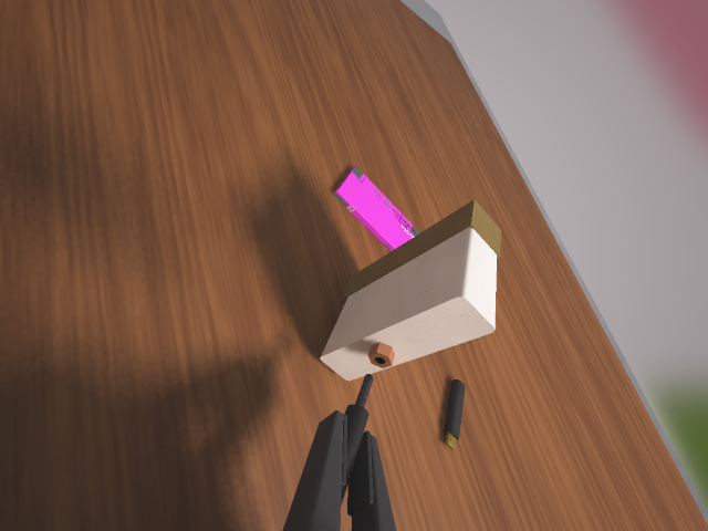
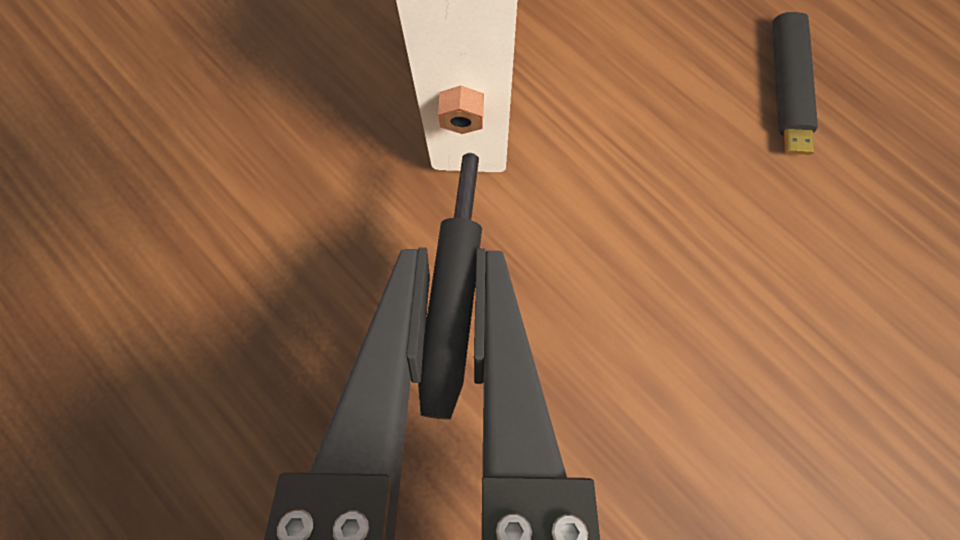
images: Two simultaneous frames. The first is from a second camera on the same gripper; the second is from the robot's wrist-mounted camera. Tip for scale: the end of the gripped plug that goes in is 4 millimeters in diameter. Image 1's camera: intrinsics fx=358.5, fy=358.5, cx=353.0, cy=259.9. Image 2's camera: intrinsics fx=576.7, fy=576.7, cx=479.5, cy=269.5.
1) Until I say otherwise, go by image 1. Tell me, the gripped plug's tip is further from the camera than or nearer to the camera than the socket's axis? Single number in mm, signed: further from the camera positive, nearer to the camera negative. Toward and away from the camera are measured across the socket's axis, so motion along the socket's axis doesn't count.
+7
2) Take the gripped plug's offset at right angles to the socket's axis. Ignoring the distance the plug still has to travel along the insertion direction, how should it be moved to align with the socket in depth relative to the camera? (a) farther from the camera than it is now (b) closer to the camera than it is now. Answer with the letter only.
b
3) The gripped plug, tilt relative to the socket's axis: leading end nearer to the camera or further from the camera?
Further
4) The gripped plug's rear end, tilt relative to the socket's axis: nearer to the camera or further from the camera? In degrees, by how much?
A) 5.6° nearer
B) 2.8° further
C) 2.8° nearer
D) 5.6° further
A
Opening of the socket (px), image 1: (379, 360)
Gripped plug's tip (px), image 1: (369, 376)
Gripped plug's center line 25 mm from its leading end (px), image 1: (352, 427)
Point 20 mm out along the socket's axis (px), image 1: (367, 402)
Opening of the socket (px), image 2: (460, 121)
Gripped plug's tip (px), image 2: (470, 155)
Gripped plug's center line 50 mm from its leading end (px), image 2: (442, 371)
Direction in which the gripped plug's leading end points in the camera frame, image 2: [0.11, -0.94, 0.33]
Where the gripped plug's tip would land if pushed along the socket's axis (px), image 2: (472, 137)
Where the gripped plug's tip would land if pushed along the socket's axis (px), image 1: (372, 367)
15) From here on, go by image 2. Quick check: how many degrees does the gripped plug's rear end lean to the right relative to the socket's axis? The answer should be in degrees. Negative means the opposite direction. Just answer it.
-3.9
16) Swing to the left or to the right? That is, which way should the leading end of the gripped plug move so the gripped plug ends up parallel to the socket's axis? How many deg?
Left, 3.9°
